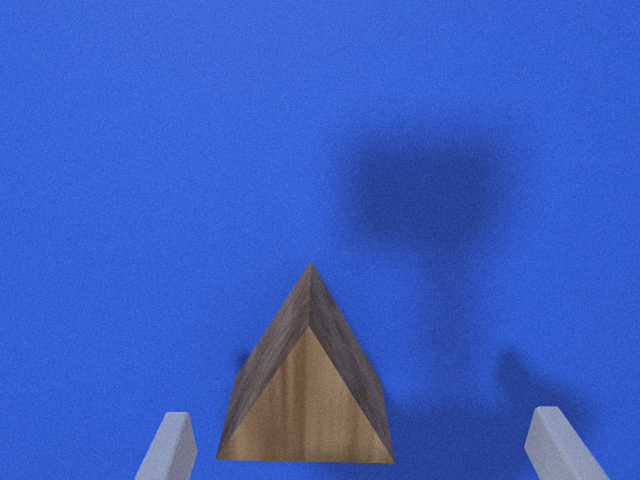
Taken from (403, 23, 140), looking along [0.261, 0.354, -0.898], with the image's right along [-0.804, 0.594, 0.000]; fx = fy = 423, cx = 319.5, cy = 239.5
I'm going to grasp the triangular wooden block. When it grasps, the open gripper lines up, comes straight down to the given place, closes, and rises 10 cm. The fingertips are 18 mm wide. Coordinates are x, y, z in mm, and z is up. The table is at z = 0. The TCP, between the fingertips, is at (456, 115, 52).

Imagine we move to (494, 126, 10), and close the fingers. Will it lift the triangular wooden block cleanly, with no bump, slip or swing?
Yes.

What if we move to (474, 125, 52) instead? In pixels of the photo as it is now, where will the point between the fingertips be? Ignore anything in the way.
(330, 473)

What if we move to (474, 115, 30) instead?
(312, 398)
